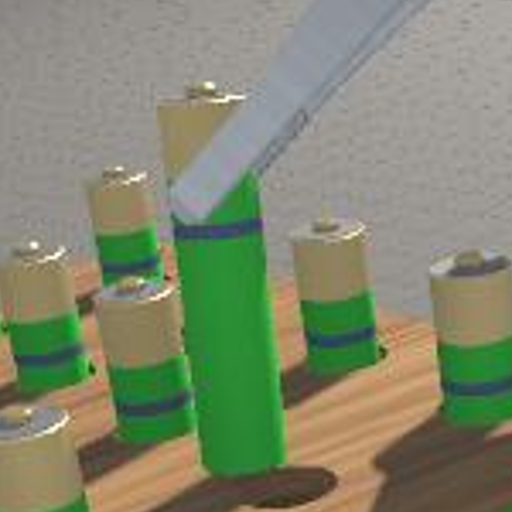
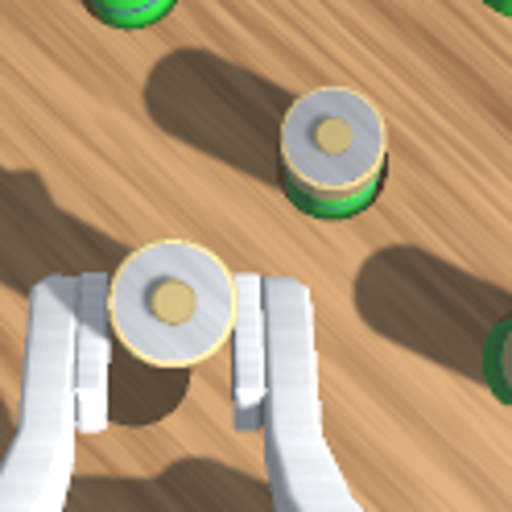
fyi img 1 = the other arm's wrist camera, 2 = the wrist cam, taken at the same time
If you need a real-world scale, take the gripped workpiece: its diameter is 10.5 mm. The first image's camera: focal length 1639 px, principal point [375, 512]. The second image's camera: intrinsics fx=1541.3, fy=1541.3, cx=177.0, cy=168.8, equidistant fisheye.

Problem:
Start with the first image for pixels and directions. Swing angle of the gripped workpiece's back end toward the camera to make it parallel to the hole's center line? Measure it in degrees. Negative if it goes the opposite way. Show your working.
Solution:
If it were straight, the gripped workpiece would be seen about 67° from end-on
It's seen about 74° from end-on
Its back end leans 74 - 67 = 7° away from the camera, so its tip points toward the camera
Answer: 7

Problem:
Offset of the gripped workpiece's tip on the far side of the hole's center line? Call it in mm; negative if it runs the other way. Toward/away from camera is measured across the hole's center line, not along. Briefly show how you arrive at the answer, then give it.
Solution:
Tip at [245, 464], hole at [286, 486]
Gap along the axis ≈ 1.8 mm
Pushed straight in, it lands at [247, 477]
Its miss has a component of 15.1 px away from the camera
Scale that way ≈ 3.25 px/mm
Offset = 15.1 / 3.25 = 4.6 mm
Answer: 4.6

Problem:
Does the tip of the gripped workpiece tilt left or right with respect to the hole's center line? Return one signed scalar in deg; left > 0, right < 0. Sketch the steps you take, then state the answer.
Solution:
Tip at [245, 464]
30 mm back along its center line: [216, 218]
If it were straight, that would be at [205, 225]
The difference has a component of 11.7 px right
At about 8.65 px/mm, that's 11.7 / 8.65 = 1.4 mm
Its back end leans asin(1.4 / 30) = 3° that way, so its tip points left
Answer: 3
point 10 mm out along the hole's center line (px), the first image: [274, 409]
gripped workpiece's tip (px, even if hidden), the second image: [162, 318]
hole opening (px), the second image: [134, 369]
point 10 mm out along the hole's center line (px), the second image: [122, 369]
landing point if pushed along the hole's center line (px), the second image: [163, 318]
